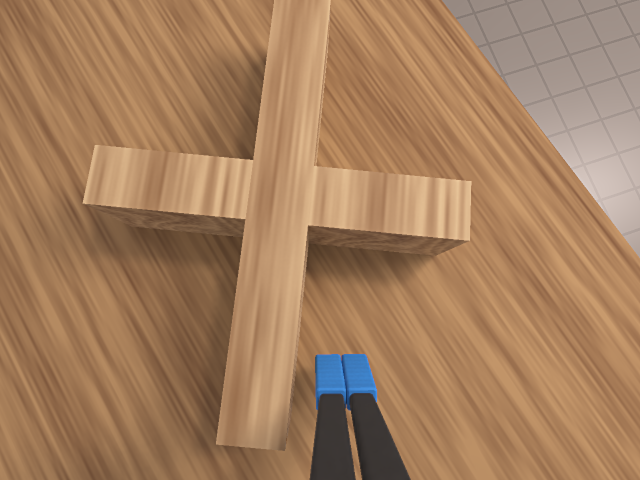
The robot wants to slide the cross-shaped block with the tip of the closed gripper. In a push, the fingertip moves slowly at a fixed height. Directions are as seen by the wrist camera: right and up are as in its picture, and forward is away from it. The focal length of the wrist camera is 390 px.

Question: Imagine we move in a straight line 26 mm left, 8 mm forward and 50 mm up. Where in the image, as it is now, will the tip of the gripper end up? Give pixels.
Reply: [268, 218]

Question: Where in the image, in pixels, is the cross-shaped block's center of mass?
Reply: [283, 206]

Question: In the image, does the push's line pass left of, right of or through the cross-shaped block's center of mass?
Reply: Left of it

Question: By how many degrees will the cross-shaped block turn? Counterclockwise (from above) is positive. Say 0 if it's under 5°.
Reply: -17

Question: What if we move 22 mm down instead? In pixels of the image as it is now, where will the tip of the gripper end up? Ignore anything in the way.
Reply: [340, 429]
